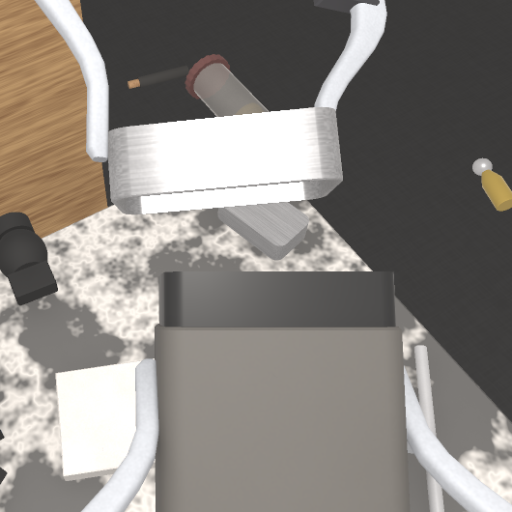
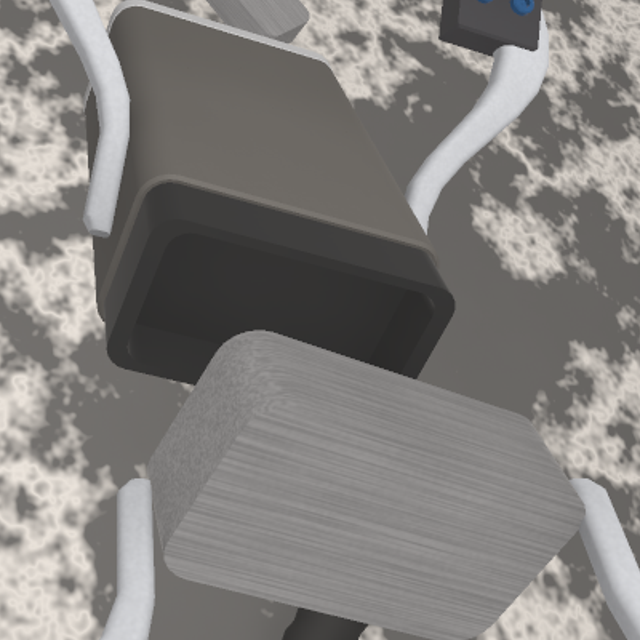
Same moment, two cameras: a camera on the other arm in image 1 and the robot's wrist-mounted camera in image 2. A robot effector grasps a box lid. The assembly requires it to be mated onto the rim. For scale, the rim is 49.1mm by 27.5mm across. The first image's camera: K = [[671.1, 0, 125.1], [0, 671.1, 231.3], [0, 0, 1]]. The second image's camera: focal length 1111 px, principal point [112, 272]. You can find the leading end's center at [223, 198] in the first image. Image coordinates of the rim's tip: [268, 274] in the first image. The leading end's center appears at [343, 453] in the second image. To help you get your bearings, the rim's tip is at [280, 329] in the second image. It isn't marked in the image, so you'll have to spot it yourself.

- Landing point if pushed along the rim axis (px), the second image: [317, 374]
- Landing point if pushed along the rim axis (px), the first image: [225, 275]
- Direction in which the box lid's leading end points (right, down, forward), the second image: [-0.11, -0.54, 0.83]
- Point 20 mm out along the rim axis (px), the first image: [266, 188]
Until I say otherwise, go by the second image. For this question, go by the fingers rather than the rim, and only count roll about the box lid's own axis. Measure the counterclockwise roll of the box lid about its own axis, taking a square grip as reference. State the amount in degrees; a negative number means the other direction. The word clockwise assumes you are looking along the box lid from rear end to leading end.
-26
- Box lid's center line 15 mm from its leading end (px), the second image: [375, 530]
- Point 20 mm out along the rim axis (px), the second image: [305, 411]
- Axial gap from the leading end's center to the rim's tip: 18.5 mm
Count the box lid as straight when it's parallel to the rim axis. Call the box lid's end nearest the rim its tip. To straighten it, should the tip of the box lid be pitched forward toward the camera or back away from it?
The tip should be pitched back away from the camera.
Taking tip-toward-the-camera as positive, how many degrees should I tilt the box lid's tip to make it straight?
-3 degrees
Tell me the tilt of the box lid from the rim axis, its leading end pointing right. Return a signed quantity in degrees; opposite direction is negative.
-3
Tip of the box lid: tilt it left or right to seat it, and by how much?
Right by 3°
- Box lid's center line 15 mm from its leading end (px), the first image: [218, 138]
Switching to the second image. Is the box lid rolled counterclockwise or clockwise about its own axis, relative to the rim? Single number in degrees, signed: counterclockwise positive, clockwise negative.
-7
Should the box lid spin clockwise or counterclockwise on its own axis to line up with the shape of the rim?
Counterclockwise
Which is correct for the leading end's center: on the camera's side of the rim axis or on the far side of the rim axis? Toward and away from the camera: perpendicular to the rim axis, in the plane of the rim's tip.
Far side
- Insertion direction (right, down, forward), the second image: [-0.04, -0.52, 0.85]
